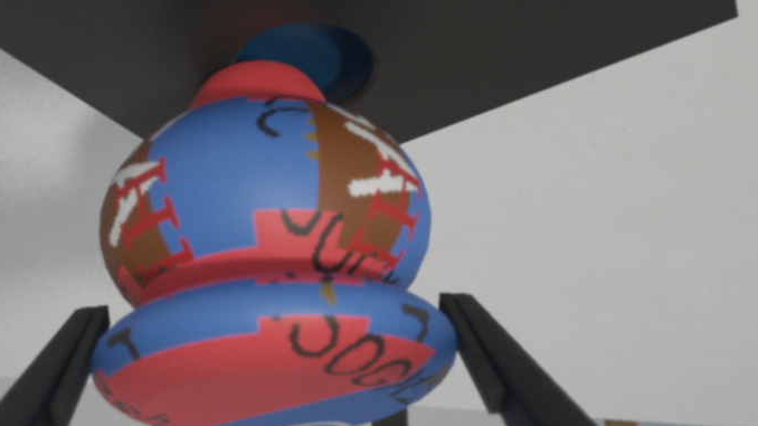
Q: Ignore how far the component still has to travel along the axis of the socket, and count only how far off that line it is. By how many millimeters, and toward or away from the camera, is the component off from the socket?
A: 5 mm away from the camera.
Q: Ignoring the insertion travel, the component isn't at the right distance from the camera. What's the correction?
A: Bring it closer to the camera.
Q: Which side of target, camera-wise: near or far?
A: Far.
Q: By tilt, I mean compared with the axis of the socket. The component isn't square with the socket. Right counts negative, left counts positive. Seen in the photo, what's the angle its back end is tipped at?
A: -2°
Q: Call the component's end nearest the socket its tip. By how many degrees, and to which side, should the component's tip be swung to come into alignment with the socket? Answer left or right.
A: 2 degrees, right
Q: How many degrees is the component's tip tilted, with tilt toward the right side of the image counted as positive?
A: -2°
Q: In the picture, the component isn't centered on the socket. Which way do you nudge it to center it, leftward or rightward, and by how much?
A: Rightward, 9 mm
